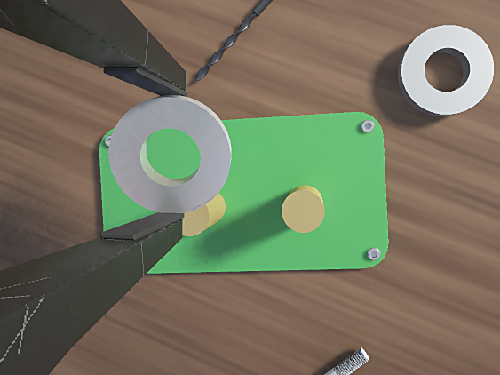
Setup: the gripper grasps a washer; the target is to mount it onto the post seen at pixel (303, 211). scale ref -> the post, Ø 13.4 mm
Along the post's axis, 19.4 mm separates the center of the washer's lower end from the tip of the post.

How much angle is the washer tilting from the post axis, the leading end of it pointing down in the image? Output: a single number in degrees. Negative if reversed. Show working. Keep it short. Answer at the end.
Leading end at (174, 151)
10 mm back along its center line: (168, 161)
If it were straight, that would be at (161, 151)
The difference has a component of 9.7 px down in the image
At about 4.01 px/mm, that's 9.7 / 4.01 = 2.4 mm
Its rear end leans asin(2.4 / 10) = 14° that way, so its leading end points up in the image
So: -14
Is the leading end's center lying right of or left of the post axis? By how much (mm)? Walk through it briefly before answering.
Leading end at (174, 151), post at (303, 211)
Gap along the axis ≈ 19.4 mm
Pushed straight on, it lands at (195, 152)
Its miss has a component of 107.6 px left
Scale that way ≈ 3.12 px/mm
Offset = 107.6 / 3.12 = 34.5 mm
So: Left, 34.5 mm
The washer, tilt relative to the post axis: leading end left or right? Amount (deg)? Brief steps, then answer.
Leading end at (174, 151)
10 mm back along its center line: (168, 161)
If it were straight, that would be at (161, 151)
The difference has a component of 6.5 px right
At about 3.88 px/mm, that's 6.5 / 3.88 = 1.7 mm
Its rear end leans asin(1.7 / 10) = 10° that way, so its leading end points left
So: Left, 10 deg
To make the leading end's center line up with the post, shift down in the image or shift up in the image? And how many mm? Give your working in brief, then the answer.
Leading end at (174, 151), post at (303, 211)
Gap along the axis ≈ 19.4 mm
Pushed straight on, it lands at (195, 152)
Its miss has a component of 58.0 px up in the image
Scale that way ≈ 3.15 px/mm
Offset = 58.0 / 3.15 = 18.4 mm
So: Down, 18.4 mm
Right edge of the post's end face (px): (324, 211)
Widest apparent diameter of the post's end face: 43 px
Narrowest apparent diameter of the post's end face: 42 px
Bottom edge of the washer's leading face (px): (177, 205)
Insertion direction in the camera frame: [0.10, -0.01, 0.99]
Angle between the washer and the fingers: 17 deg
